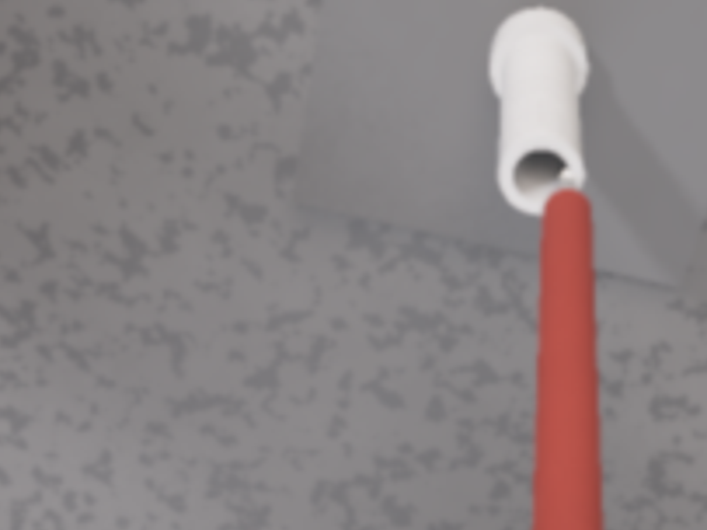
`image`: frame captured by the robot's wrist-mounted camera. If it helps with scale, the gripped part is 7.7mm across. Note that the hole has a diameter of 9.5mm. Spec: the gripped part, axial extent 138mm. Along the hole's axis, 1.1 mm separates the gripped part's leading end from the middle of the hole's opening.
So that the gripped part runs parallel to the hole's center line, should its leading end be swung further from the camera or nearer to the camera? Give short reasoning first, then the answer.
Leading end at (566, 172)
50 mm back along its center line: (567, 326)
If it were straight, that would be at (575, 344)
The difference has a component of 18.0 px nearer to the camera
At about 6.52 px/mm, that's 18.0 / 6.52 = 2.8 mm
Its rear end leans asin(2.8 / 50) = 3° that way, so its leading end points further from the camera
Final answer: Nearer
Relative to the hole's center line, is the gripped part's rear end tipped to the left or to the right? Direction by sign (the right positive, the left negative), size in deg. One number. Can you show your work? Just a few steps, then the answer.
Leading end at (566, 172)
50 mm back along its center line: (567, 326)
If it were straight, that would be at (575, 344)
The difference has a component of 8.0 px to the left
At about 7.61 px/mm, that's 8.0 / 7.61 = 1.1 mm
Its rear end leans asin(1.1 / 50) = 1° that way, so its leading end points to the right
Final answer: -1
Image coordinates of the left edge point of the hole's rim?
(511, 177)
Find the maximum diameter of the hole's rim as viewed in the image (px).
60
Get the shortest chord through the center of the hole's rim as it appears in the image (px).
55
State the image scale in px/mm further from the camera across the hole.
5.8
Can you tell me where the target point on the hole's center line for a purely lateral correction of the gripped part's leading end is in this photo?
(541, 179)
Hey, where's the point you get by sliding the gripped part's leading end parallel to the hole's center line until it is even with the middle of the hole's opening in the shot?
(566, 169)
